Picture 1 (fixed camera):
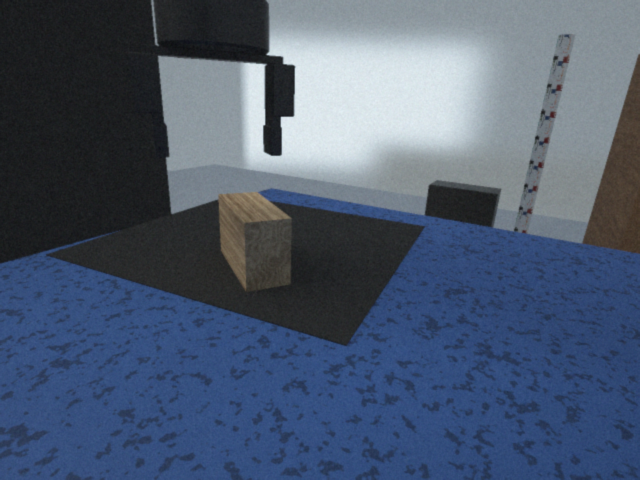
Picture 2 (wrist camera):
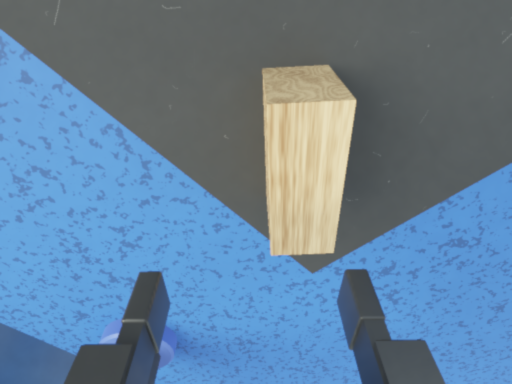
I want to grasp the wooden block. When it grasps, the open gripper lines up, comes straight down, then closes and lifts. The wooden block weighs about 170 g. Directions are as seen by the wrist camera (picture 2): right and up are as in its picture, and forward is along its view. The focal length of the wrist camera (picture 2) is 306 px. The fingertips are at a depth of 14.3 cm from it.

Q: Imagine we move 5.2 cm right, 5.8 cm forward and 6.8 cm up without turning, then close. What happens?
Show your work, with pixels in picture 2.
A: Open fingertips: [272, 156] and [395, 155]
Their height above the table: 2.9 cm
Way in: a finger hits the wooden block at [275, 168].
Answer: A finger hits the wooden block on the way in.
